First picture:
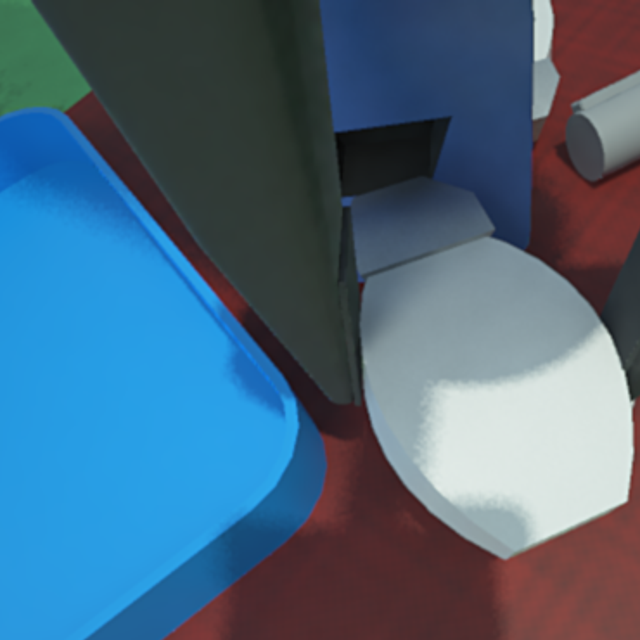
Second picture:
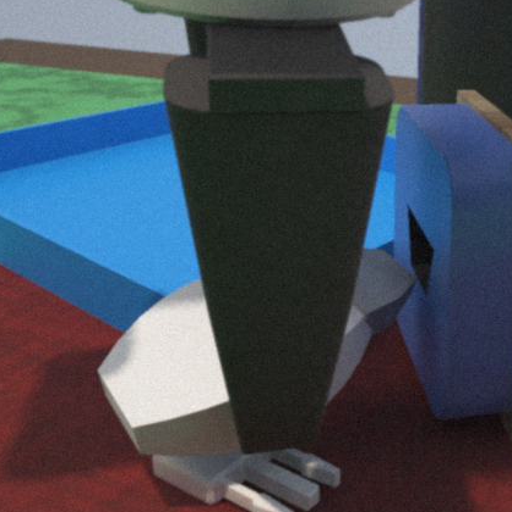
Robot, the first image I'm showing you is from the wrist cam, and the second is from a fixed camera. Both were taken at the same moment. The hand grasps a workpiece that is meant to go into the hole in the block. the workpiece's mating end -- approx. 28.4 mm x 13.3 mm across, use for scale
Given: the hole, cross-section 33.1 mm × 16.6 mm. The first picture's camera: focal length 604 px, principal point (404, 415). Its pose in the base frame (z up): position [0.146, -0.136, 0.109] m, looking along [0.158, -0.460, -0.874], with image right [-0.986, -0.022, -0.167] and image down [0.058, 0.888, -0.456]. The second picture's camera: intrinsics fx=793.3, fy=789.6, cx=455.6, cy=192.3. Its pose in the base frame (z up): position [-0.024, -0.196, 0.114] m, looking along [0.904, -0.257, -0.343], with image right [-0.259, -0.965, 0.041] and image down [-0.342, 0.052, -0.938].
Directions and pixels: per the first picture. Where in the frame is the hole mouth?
(377, 162)

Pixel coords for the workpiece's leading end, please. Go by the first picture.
(387, 199)

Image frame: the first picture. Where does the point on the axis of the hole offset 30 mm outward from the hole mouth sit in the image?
(370, 274)

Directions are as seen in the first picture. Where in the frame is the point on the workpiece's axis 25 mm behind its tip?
(437, 292)

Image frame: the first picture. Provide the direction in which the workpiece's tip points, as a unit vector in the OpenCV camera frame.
[-0.40, -0.85, 0.33]

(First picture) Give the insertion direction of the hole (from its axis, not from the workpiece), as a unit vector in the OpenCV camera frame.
[0.02, -0.89, 0.46]

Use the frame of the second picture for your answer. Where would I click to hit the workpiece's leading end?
(400, 274)

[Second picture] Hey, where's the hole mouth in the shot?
(419, 253)

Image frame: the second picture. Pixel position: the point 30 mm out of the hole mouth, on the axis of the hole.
(307, 261)

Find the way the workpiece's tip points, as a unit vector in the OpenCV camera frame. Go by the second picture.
[0.77, -0.34, 0.54]

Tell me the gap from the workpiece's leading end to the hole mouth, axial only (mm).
5

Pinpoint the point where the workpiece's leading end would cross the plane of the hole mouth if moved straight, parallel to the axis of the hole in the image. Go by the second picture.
(419, 272)

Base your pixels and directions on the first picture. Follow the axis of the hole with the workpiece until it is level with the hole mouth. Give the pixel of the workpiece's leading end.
(388, 181)

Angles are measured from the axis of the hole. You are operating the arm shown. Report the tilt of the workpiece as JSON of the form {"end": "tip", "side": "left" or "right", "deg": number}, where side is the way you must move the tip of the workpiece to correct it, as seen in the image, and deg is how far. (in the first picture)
{"end": "tip", "side": "right", "deg": 25}

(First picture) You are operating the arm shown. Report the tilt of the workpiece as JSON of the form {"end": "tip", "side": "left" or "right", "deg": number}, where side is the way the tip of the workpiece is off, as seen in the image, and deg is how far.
{"end": "tip", "side": "left", "deg": 25}

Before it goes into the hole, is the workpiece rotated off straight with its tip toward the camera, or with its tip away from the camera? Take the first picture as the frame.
It's rotated with its tip toward the camera.

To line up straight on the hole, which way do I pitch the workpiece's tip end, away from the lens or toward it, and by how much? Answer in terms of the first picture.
Away from the lens, 4°

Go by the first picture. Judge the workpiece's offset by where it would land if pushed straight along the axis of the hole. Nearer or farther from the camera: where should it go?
nearer

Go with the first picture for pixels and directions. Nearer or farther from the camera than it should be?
farther

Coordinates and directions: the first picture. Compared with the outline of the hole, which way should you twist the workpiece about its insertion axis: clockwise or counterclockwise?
Twist it counterclockwise.

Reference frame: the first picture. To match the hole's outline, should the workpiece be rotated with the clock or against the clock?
against

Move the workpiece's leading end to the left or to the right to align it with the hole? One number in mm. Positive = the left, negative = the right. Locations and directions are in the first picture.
3

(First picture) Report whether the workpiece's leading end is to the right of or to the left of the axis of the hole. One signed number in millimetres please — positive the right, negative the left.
3

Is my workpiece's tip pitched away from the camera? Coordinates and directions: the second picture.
Yes.

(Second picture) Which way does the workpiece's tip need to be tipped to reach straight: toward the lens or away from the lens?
Toward the lens, by 18°.
